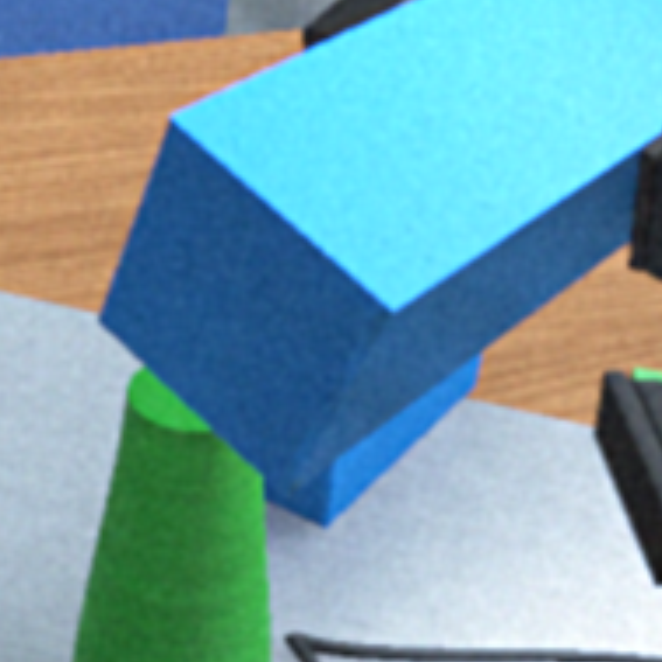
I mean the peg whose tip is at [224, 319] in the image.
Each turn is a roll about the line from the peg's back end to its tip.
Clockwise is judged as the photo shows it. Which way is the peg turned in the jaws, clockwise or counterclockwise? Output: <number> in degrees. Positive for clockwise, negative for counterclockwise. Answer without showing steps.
+19
